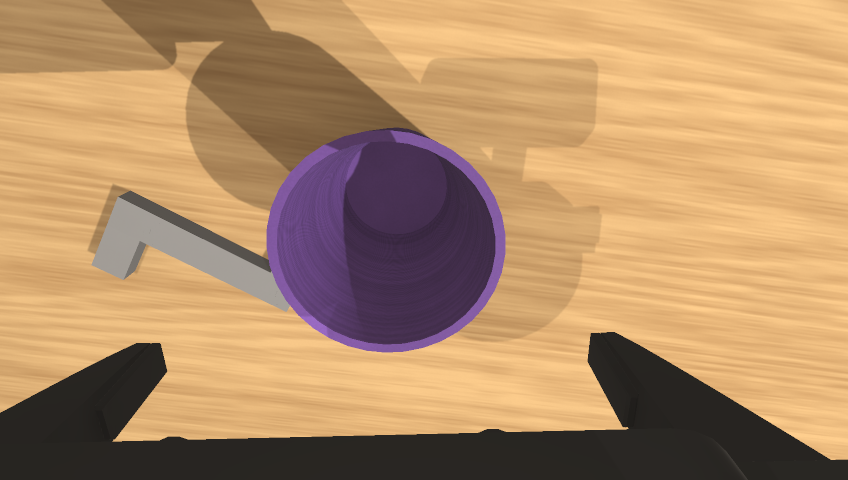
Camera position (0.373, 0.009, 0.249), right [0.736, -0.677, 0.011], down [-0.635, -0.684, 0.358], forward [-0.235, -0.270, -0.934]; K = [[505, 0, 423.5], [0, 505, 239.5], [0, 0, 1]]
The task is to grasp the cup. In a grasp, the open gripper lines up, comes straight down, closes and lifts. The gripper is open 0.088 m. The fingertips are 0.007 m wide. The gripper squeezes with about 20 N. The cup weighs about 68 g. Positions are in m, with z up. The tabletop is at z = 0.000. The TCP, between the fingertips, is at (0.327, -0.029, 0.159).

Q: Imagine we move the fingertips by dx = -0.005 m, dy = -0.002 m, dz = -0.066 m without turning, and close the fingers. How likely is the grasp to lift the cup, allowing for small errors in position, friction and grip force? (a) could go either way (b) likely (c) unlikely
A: c

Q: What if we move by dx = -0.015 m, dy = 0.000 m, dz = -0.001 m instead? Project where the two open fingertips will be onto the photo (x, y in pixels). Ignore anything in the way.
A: (124, 394) and (529, 385)

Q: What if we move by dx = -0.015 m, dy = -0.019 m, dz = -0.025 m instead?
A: (233, 379) and (558, 372)

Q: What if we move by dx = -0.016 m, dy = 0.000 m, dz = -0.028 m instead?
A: (177, 331) and (508, 323)
